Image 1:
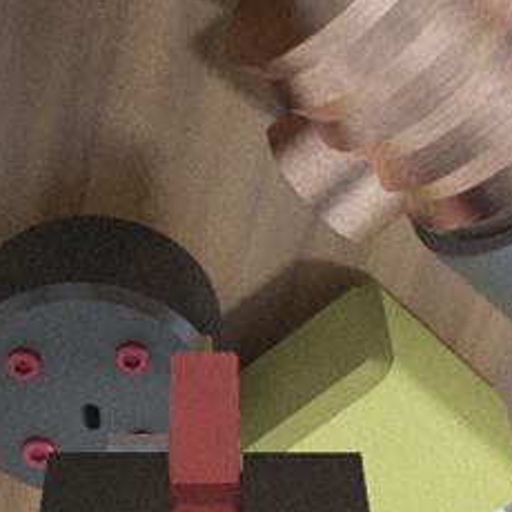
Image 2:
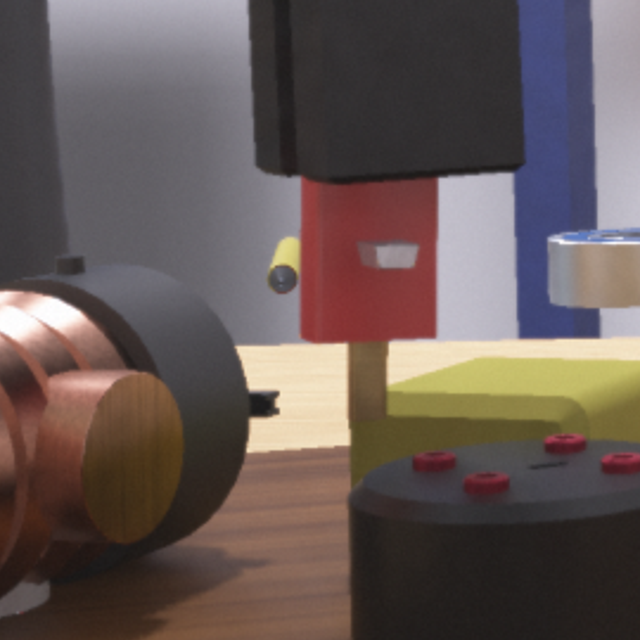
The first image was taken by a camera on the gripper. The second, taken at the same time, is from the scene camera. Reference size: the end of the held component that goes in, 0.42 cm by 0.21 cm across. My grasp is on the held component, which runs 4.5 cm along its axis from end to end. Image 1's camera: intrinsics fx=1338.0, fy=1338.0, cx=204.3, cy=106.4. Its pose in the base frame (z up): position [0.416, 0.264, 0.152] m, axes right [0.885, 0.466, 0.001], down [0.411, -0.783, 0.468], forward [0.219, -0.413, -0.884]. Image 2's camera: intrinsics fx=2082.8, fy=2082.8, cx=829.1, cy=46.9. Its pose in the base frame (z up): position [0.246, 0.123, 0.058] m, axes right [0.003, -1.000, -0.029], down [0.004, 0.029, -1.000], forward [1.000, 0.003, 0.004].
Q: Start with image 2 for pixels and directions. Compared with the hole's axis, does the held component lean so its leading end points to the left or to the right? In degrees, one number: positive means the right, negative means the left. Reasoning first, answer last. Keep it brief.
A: Leading end at (367, 419)
20 mm back along its center line: (369, 228)
If it were straight, that would be at (361, 228)
The difference has a component of 7.2 px to the right
At about 9.76 px/mm, that's 7.2 / 9.76 = 0.7 mm
Its tail end leans asin(0.7 / 20) = 2° that way, so its leading end points to the left
Answer: -2

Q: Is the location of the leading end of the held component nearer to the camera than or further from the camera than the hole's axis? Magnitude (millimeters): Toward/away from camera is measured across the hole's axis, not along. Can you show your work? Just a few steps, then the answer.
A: Image 2: leading end at (367, 419), hole at (548, 464)
Image 1: leading end at (204, 347), hole at (91, 417)
Let g be the gap along the axis, d the offset away from image 2's camera, and s the offset to the right in image 2
s ≈ -18.2 mm
In image 2 it looks 5.7 mm out along the axis: 0.98 g + 0.19 d + 0.01 s = 5.7
In image 1 it looks 12.7 mm across the axis (right is positive): 0.98 d - 0.17 s = 12.7
Solving: g = 4.1 mm, d = 9.8 mm
Answer: further, 9.8 mm

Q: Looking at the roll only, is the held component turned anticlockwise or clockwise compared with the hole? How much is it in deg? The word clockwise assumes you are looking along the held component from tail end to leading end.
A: clockwise, 4 deg

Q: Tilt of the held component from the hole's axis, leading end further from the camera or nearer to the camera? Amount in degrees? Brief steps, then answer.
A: If it were straight, the held component would be seen about 81° from end-on
It's seen about 81° from end-on
Its tail end leans 81 - 81 = 0°
Answer: 0 deg

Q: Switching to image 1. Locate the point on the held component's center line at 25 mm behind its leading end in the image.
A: (204, 502)

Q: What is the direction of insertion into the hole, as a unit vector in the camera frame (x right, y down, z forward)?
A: [0.00, -0.47, 0.88]

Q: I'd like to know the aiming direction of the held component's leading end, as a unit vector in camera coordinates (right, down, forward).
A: [0.00, -0.50, 0.86]

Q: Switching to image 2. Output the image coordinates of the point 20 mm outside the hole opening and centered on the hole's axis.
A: (542, 268)

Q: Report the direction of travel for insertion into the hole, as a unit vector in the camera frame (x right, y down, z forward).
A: [0.03, 1.00, 0.00]

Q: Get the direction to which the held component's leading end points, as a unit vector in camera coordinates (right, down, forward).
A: [-0.01, 1.00, -0.02]

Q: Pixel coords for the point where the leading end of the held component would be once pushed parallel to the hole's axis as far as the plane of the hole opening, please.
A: (368, 458)

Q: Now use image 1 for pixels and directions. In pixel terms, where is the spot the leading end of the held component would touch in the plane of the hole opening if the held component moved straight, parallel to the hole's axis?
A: (203, 326)

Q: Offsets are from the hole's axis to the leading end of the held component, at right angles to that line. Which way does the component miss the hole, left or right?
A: right

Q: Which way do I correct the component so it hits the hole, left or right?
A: left

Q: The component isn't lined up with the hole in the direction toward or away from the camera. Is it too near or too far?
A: Too near

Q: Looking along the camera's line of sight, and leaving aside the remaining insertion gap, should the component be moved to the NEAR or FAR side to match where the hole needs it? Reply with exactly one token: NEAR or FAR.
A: FAR
